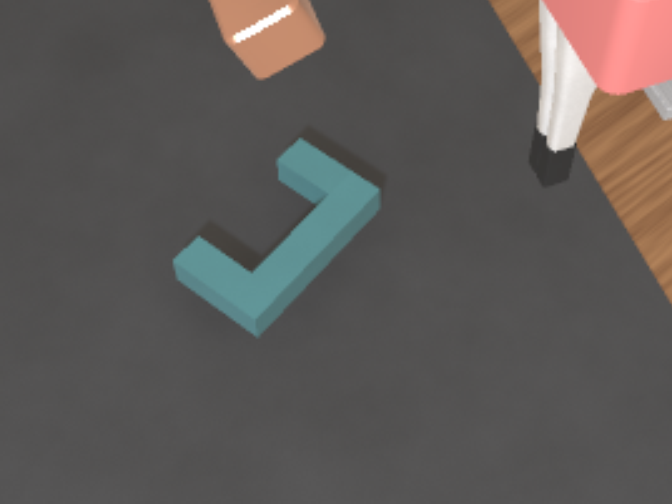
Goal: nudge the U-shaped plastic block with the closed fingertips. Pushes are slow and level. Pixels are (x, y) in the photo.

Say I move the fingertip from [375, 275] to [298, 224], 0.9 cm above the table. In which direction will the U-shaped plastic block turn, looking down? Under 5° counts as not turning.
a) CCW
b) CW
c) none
a
